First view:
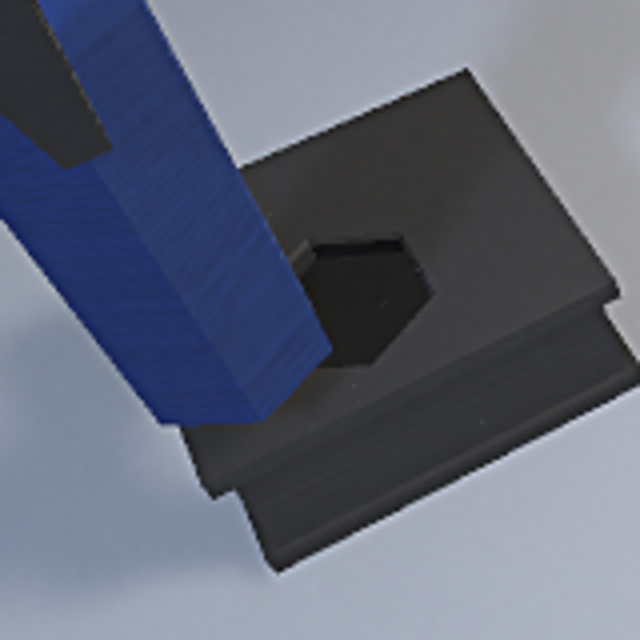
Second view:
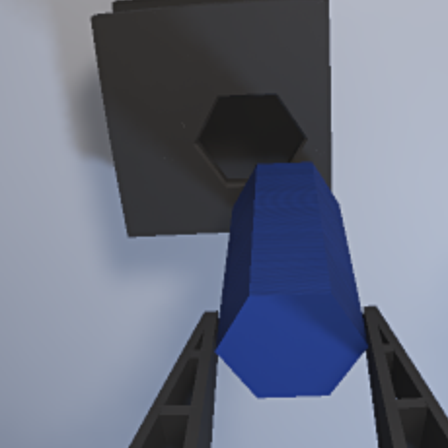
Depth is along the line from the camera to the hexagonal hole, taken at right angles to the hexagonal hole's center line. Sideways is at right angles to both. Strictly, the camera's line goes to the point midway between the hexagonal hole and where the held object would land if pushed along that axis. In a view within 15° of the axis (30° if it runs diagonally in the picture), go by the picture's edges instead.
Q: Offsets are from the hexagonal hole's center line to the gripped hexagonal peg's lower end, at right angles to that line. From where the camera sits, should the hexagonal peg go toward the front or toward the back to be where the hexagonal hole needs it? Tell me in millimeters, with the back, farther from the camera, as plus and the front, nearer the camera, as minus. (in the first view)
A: +9.9 mm
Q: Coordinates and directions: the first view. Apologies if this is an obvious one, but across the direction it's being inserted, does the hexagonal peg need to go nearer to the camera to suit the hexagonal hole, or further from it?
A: further
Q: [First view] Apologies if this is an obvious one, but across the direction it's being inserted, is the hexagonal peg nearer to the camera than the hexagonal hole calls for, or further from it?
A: nearer
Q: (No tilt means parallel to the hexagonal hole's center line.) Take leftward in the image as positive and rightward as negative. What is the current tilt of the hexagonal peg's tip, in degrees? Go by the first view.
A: 2°
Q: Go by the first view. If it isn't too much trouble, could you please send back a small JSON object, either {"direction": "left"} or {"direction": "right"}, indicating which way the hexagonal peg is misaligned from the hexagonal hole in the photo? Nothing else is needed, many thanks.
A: {"direction": "left"}
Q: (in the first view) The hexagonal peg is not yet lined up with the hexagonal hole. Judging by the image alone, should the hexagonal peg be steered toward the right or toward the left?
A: Toward the right
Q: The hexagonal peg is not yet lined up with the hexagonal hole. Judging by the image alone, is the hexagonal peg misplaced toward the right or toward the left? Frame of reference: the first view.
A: Toward the left
